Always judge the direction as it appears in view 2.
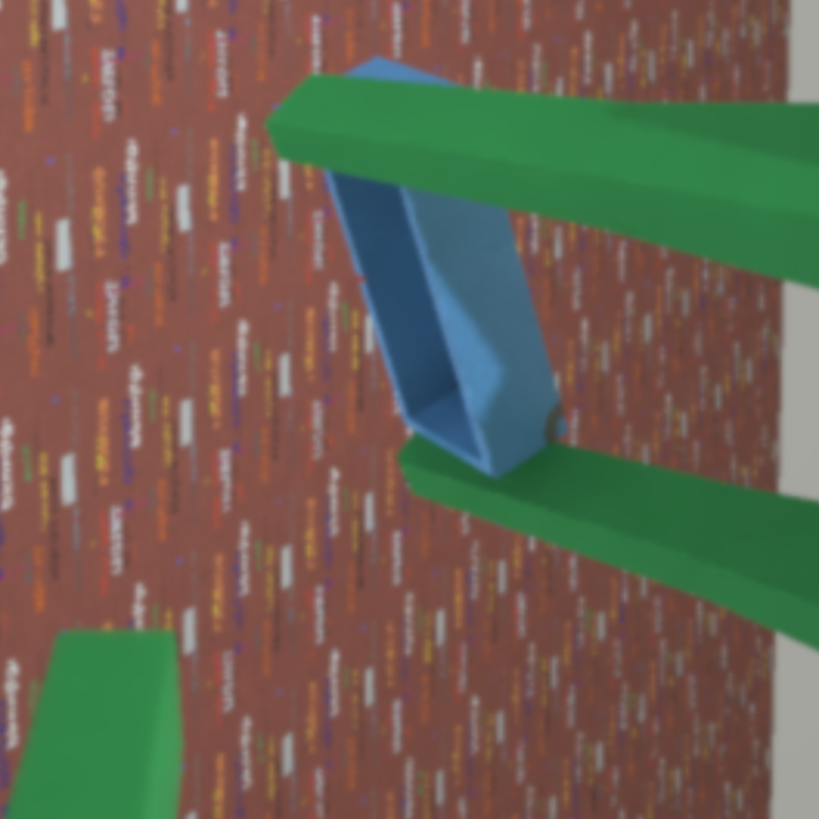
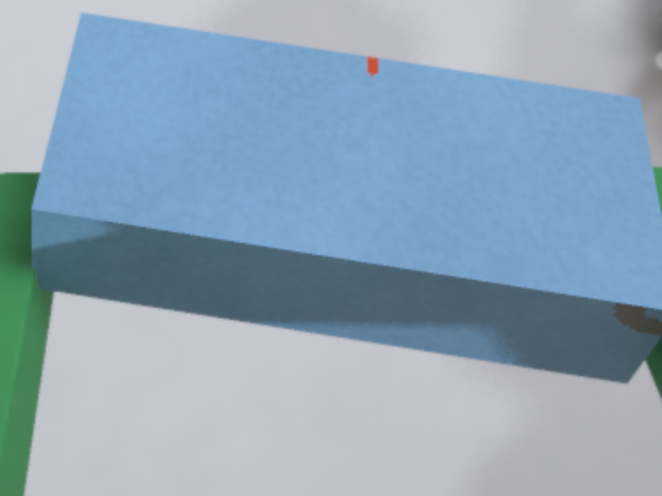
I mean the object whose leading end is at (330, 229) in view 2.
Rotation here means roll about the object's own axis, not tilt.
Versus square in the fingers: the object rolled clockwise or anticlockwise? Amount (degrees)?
7° clockwise
